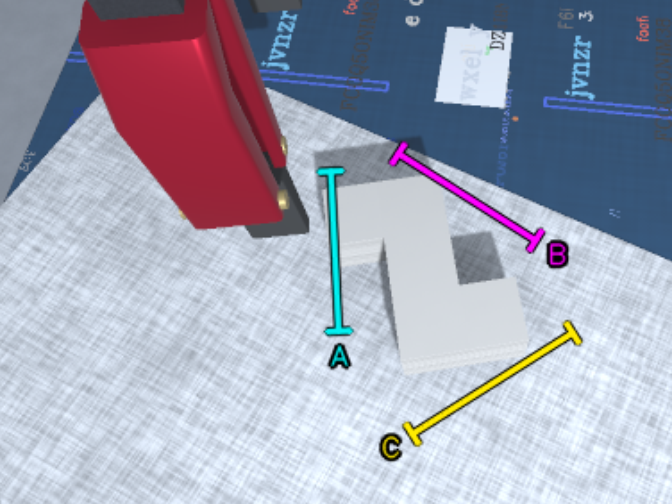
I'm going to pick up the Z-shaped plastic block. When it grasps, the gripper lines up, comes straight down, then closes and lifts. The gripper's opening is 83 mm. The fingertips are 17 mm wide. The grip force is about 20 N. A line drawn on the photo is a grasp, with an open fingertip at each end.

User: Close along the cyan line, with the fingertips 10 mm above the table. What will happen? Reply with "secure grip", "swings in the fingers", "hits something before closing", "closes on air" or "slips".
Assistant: secure grip
